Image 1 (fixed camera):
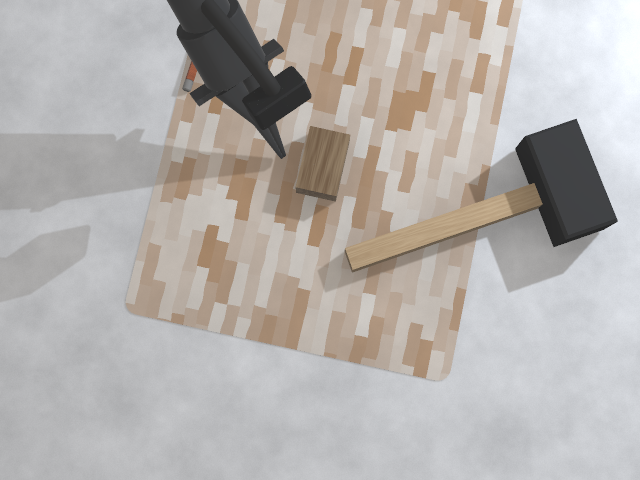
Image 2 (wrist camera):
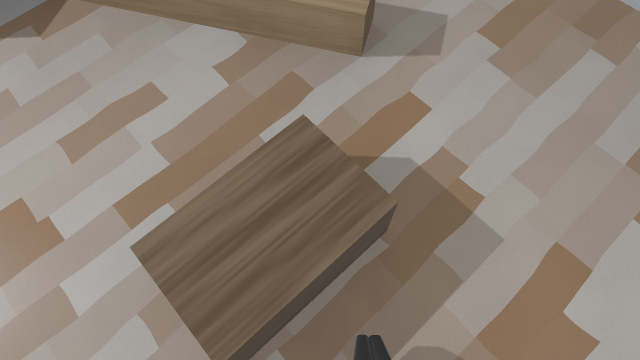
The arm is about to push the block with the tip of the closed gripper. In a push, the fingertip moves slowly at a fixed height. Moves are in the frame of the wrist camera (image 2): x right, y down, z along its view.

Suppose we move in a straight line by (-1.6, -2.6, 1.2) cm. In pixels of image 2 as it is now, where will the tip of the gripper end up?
(309, 245)

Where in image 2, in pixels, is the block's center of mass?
(272, 238)

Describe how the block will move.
It slides, and turns counterclockwise by about 15° (seen from above).
